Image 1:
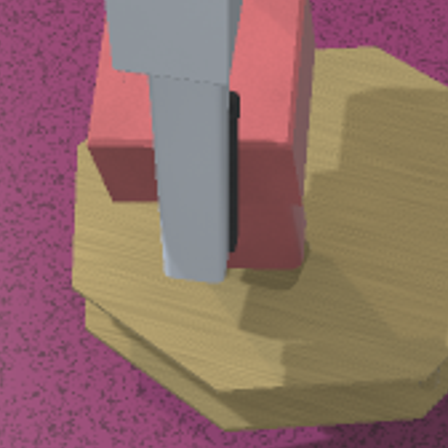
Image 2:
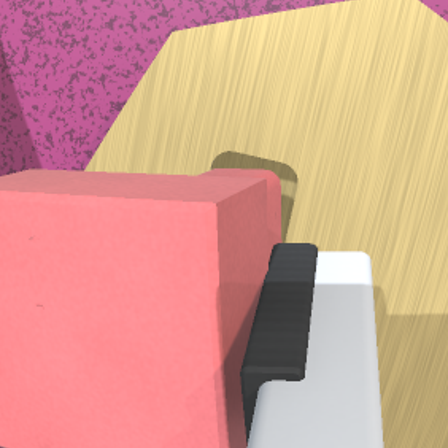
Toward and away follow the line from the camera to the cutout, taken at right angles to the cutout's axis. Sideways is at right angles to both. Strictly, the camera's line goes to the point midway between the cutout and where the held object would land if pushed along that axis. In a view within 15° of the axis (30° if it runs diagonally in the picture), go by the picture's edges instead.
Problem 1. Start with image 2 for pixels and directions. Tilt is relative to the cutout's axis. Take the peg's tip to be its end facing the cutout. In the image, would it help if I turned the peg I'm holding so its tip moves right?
No
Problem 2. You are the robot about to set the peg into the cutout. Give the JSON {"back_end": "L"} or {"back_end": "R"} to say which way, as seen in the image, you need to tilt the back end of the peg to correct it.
{"back_end": "R"}
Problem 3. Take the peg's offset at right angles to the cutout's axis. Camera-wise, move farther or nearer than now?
Nearer
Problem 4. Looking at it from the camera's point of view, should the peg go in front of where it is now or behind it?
front
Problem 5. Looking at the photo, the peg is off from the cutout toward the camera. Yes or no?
No
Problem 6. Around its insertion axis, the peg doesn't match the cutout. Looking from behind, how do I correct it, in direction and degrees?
Clockwise by 14°
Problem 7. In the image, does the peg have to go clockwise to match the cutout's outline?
Yes.
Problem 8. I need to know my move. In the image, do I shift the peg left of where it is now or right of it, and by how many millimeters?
Left of it, 1.2 mm
